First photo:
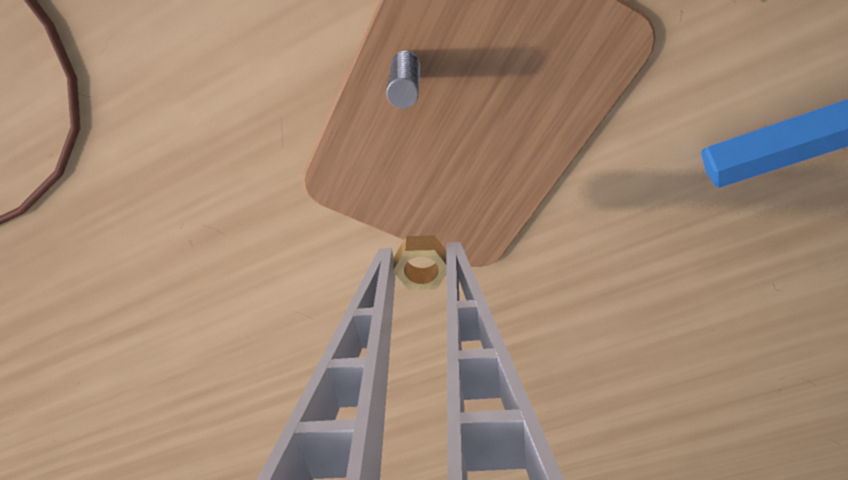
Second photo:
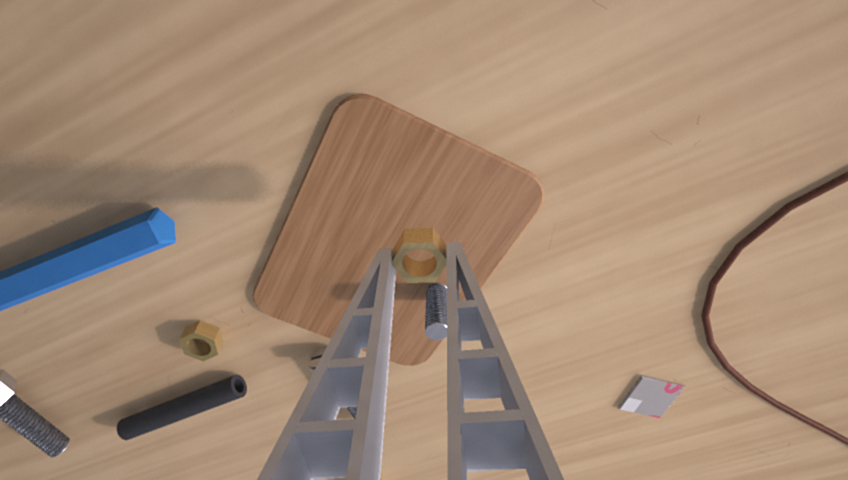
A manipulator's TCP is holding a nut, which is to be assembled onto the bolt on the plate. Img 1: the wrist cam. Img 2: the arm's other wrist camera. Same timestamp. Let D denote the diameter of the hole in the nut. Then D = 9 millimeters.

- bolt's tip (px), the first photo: (402, 94)
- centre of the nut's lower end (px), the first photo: (421, 254)
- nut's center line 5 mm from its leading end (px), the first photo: (421, 266)
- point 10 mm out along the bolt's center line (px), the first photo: (400, 111)
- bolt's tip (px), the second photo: (437, 332)
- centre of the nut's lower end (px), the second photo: (420, 247)
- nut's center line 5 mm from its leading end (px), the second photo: (419, 258)
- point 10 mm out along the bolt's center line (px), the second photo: (436, 355)
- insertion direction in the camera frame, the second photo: [0.03, -0.57, 0.82]
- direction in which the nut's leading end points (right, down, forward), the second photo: [0.03, -0.58, 0.81]
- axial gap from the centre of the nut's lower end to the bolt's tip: 10.7 mm
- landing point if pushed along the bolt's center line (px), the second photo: (421, 225)
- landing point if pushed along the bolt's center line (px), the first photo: (422, 231)
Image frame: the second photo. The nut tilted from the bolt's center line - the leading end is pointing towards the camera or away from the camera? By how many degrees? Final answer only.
towards, 1 degree
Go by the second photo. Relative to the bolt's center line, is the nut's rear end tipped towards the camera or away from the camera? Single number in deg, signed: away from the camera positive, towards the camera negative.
1
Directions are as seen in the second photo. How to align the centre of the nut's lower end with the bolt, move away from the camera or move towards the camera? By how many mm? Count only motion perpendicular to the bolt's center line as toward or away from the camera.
away, 40.4 mm
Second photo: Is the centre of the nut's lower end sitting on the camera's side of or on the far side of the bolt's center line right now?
camera's side
